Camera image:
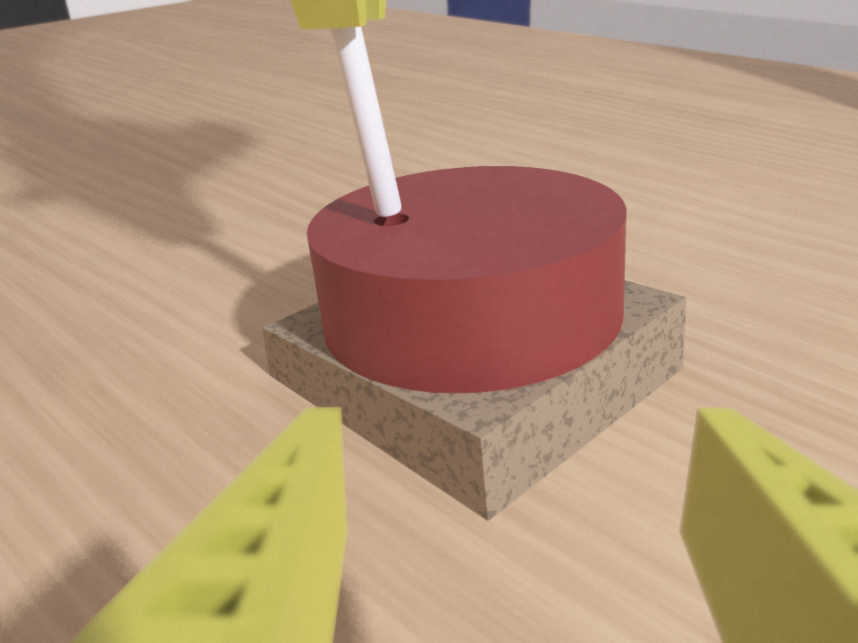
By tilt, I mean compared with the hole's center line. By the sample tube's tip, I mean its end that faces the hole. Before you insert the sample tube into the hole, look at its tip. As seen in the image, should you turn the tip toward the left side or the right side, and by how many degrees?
The left side, 6 degrees
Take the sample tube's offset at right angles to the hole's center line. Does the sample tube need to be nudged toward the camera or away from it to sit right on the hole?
Away from it
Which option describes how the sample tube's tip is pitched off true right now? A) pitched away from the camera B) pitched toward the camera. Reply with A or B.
A
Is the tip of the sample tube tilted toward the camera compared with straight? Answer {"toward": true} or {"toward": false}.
{"toward": false}
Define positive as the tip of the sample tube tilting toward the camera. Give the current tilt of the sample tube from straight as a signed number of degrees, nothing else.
-2
